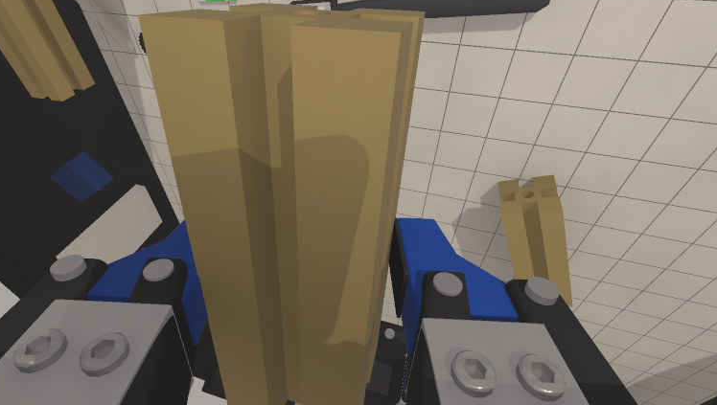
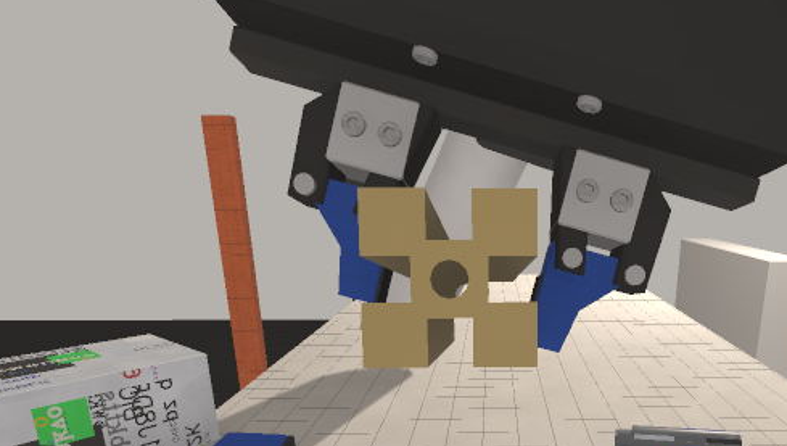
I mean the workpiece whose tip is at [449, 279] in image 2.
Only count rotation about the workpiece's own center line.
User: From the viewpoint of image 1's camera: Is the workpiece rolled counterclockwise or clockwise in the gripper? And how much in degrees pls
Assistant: clockwise, 15 degrees
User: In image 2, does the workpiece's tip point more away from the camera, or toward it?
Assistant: toward
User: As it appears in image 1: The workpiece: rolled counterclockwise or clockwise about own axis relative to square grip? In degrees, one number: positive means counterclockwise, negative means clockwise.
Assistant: -15
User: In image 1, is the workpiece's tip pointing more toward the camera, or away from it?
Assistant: away
